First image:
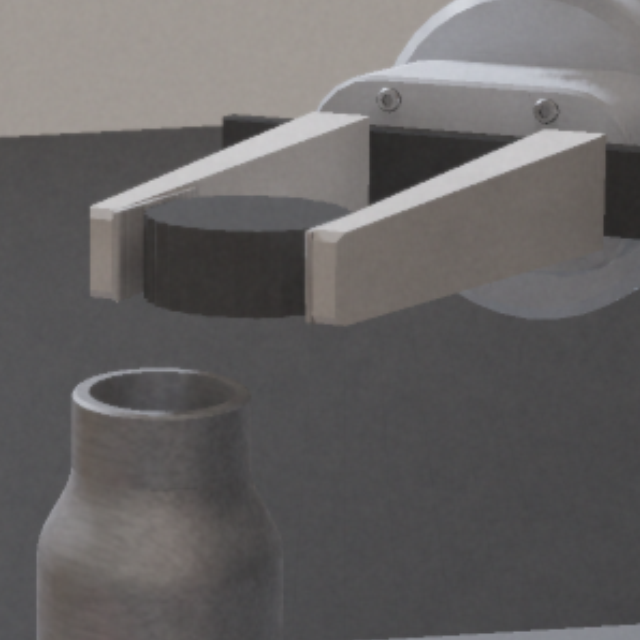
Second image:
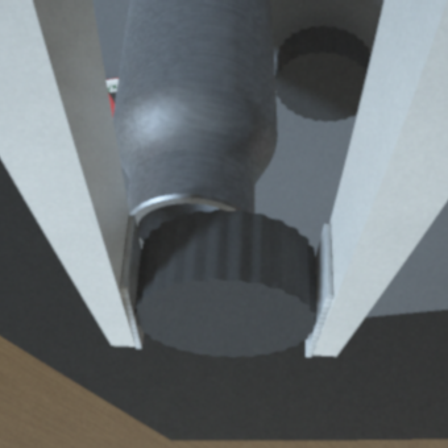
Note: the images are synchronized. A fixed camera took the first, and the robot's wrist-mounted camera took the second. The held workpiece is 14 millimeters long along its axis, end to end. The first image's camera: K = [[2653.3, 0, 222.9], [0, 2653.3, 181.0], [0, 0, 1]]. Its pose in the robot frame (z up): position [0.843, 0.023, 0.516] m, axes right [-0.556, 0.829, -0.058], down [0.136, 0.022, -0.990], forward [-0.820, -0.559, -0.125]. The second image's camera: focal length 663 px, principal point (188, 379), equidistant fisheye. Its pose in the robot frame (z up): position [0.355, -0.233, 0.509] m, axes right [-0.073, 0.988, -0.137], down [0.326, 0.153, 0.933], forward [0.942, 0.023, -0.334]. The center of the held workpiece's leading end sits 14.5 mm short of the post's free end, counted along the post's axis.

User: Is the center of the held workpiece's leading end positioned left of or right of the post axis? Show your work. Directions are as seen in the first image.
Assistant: Leading end at (247, 296), post at (161, 391)
Gap along the axis ≈ 14.5 mm
Pushed straight on, it lands at (246, 378)
Its miss has a component of 84.4 px right
Scale that way ≈ 5.88 px/mm
Offset = 84.4 / 5.88 = 14.4 mm
Final answer: Right
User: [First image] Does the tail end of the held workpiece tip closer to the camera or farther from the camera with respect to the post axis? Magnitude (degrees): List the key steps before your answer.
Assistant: Leading end at (247, 296)
10 mm back along its center line: (248, 238)
If it were straight, that would be at (248, 239)
The difference has a component of 0.5 px farther from the camera
At about 1.29 px/mm, that's 0.5 / 1.29 = 0.4 mm
Its tail end leans asin(0.4 / 10) = 2° that way, so its leading end points closer to the camera
Final answer: 2° farther
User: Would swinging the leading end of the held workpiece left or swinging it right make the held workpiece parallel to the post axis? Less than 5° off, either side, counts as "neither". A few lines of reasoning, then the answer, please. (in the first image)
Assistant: Leading end at (247, 296)
10 mm back along its center line: (248, 238)
If it were straight, that would be at (248, 239)
The difference has a component of 0.4 px left
At about 5.89 px/mm, that's 0.4 / 5.89 = 0.1 mm
Its tail end leans asin(0.1 / 10) = 1° that way, so its leading end points right
Final answer: neither
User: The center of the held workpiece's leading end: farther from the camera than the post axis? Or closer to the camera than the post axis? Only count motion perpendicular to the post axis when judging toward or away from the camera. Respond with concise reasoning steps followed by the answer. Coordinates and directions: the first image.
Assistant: The first image: leading end at (247, 296), post at (161, 391)
The second image: leading end at (228, 258), post at (190, 232)
Let g be the gap along the axis, d the offset away from the first image's camera, and s the offset to the right in the first image
s ≈ 14.4 mm
In the first image it looks 16.2 mm out along the axis: 0.96 g + 0.27 d = 16.2
In the second image it looks 5.0 mm out along the axis: 0.86 g - 0.44 d - 0.26 s = 5.0
Solving: g = 14.5 mm, d = 8.5 mm
Final answer: Farther
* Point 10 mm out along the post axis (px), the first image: (162, 333)
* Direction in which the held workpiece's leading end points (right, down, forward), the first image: [-0.01, 0.99, 0.16]
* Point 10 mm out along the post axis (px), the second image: (188, 270)
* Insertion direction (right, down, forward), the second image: [0.04, -0.95, 0.31]
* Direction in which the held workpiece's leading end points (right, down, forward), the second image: [0.06, -0.94, 0.34]
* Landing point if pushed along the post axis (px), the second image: (228, 199)
